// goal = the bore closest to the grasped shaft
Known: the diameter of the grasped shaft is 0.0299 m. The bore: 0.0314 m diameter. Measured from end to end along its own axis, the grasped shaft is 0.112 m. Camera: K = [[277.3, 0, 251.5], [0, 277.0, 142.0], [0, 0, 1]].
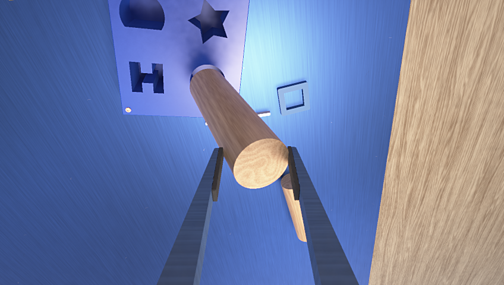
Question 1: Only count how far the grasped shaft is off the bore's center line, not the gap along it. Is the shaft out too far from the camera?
No
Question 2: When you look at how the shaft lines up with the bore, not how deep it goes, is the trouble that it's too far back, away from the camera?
No
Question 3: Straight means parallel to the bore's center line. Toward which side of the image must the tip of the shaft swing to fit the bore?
Right
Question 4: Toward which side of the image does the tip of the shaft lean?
Left
